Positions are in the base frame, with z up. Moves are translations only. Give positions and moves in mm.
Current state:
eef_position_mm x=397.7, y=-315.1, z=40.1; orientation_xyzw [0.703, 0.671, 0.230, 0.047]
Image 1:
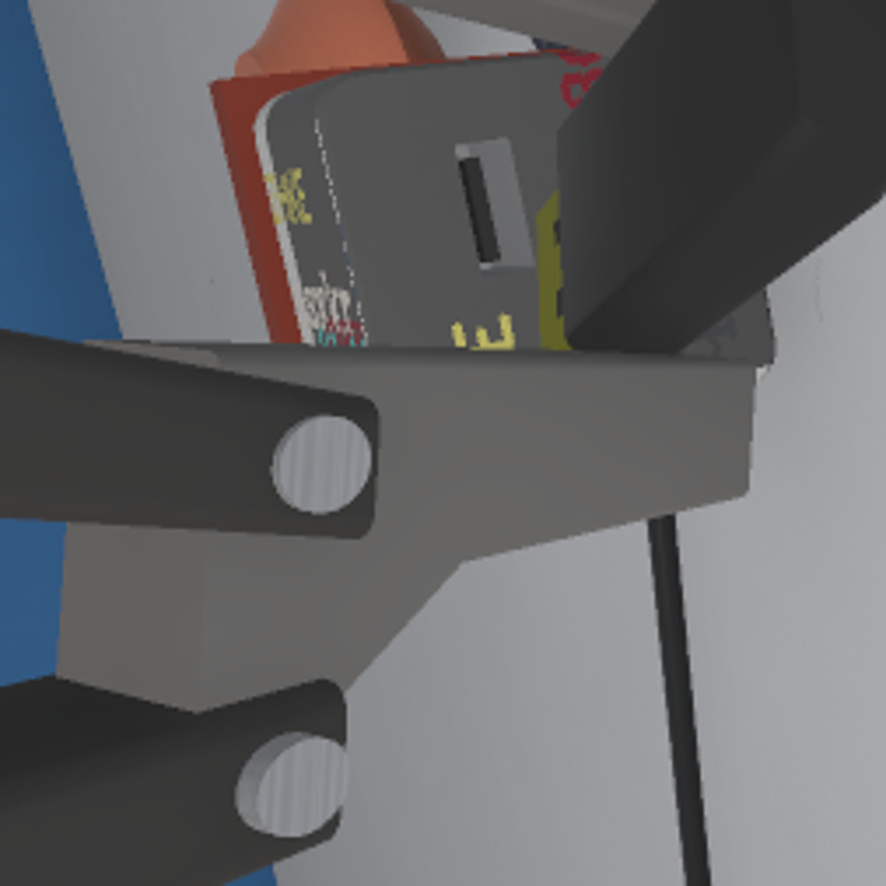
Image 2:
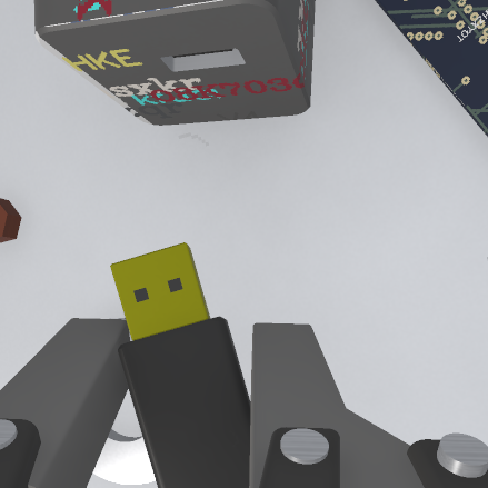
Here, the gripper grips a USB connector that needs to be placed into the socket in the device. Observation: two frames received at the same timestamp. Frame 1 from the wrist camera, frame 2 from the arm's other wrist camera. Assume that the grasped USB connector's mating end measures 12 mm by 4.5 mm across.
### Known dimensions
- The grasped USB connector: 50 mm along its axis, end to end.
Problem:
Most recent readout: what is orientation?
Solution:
[0.703, 0.671, 0.230, 0.047]
